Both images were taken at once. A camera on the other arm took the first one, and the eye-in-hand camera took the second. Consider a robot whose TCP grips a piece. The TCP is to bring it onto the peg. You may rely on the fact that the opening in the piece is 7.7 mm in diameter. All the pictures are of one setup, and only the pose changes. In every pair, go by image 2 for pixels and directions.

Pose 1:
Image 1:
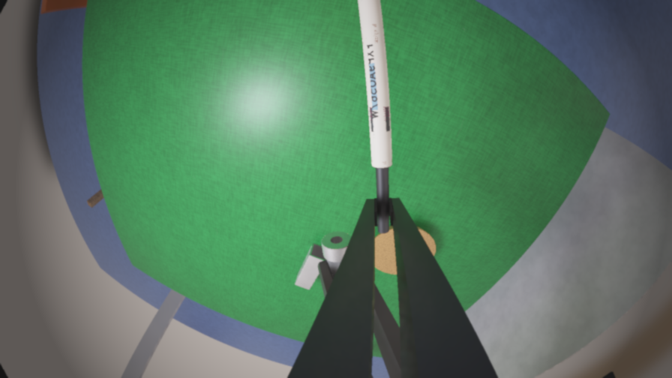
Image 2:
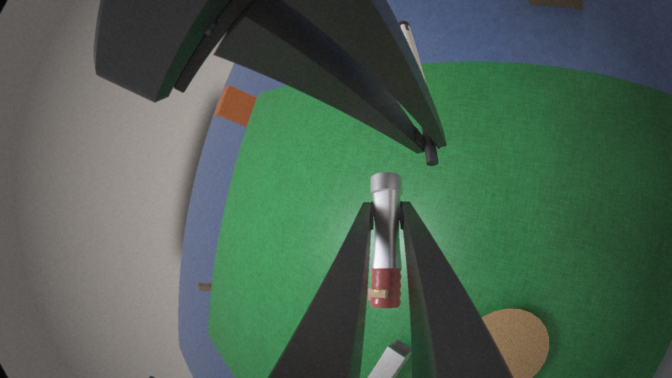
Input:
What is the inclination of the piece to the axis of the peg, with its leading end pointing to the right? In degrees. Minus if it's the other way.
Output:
1

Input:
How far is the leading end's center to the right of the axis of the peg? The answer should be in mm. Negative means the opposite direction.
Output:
-28.0

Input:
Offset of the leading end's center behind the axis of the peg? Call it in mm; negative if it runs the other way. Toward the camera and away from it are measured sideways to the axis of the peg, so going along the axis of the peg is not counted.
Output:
7.1

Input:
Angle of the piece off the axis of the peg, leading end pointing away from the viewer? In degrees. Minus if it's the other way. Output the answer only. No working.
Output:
-1
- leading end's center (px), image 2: (386, 178)
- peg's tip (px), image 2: (432, 163)
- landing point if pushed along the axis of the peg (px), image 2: (385, 172)

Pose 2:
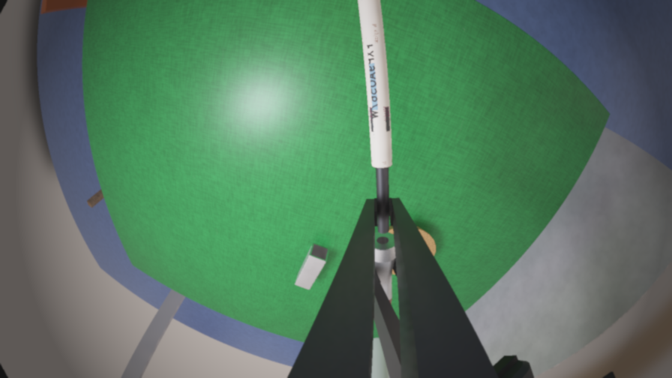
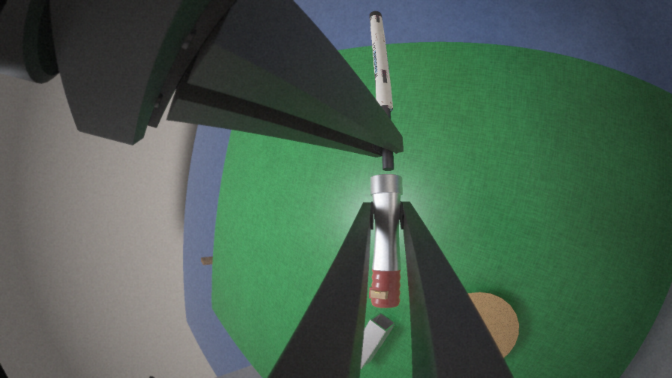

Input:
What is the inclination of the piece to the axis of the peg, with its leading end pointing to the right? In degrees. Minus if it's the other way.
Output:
0

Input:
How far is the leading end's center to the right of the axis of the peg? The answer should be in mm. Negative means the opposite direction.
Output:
-1.5

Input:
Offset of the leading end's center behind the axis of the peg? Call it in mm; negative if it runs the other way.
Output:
-1.9

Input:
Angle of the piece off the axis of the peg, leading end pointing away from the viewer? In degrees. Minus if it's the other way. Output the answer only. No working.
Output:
-1
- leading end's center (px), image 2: (386, 177)
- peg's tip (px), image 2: (388, 169)
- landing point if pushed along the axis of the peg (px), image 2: (385, 168)

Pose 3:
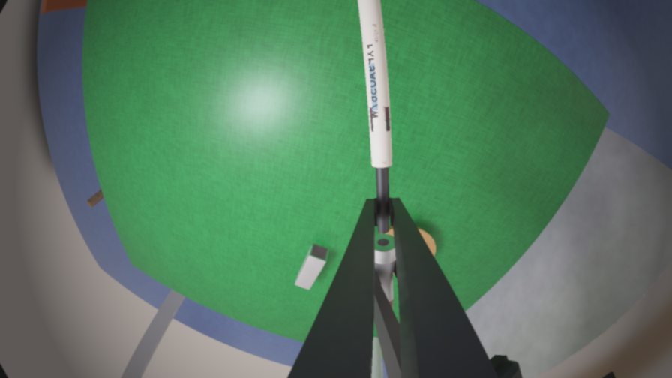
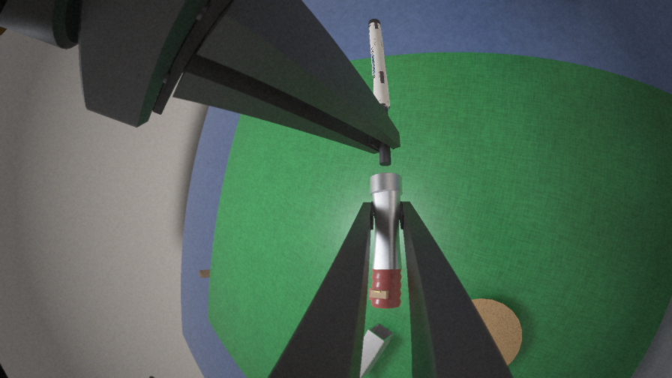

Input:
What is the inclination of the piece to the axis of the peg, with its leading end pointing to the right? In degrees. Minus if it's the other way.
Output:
0

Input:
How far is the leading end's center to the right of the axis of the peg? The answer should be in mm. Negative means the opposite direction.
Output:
0.0

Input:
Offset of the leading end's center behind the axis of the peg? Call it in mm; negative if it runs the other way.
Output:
0.0

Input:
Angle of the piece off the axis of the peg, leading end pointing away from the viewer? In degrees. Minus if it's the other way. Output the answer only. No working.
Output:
0
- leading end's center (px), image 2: (385, 177)
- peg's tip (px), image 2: (385, 164)
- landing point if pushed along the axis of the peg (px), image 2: (385, 164)

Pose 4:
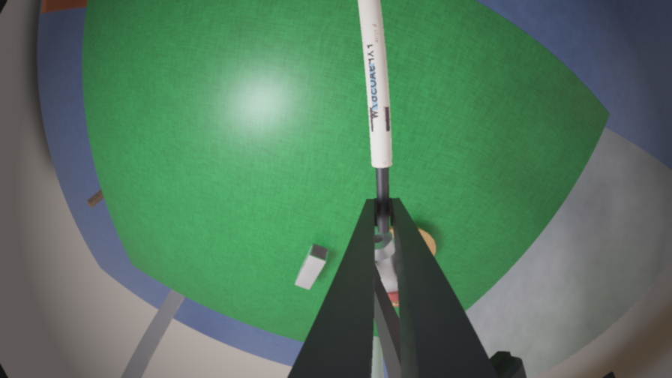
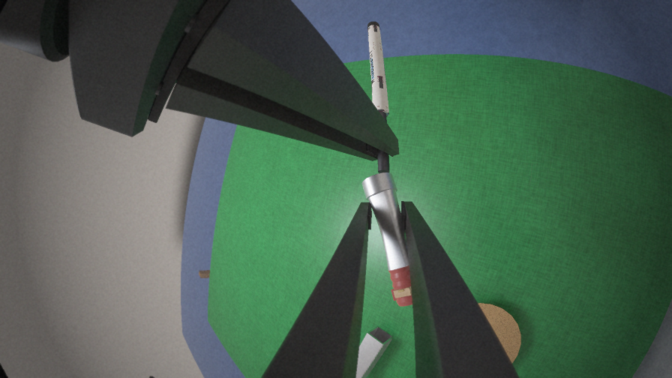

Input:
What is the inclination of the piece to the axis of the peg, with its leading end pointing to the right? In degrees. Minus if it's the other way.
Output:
-16

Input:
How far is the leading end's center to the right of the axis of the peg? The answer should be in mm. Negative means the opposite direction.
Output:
-4.2

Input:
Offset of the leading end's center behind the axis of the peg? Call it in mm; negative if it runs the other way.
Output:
0.0
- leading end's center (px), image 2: (377, 179)
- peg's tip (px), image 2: (383, 171)
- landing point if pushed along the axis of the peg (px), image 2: (376, 172)
